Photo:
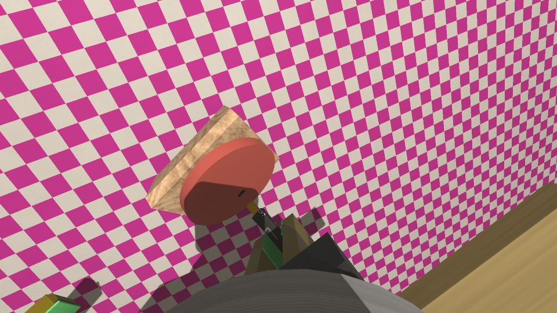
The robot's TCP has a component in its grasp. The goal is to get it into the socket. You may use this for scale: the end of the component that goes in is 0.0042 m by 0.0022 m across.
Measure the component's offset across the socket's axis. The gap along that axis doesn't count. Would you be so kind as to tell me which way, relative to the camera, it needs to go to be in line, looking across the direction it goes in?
Away from the camera
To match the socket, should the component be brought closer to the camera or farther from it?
Farther
